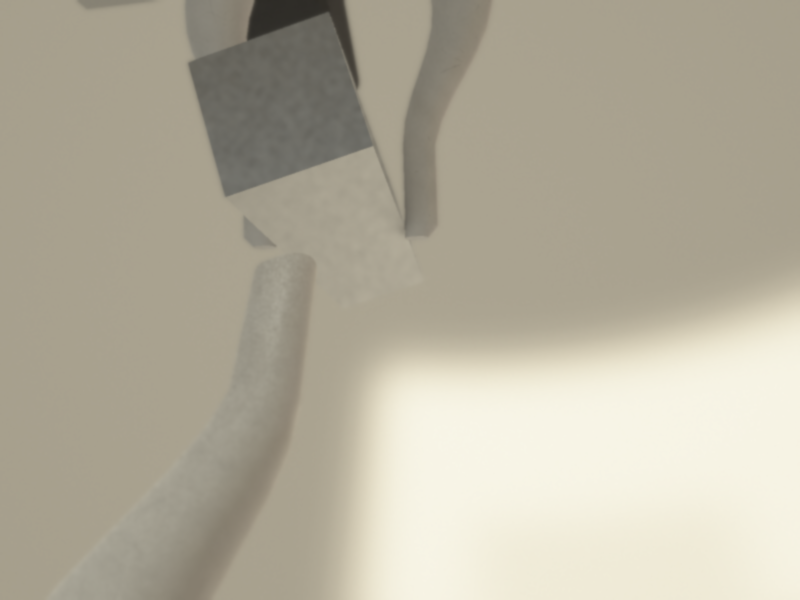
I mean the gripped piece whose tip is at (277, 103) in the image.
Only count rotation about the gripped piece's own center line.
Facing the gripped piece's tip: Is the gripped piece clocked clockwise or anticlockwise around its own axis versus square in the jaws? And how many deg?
anticlockwise, 17°
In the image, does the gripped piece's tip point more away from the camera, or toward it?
toward
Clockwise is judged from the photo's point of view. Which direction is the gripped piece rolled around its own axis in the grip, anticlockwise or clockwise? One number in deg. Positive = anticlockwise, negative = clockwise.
+17
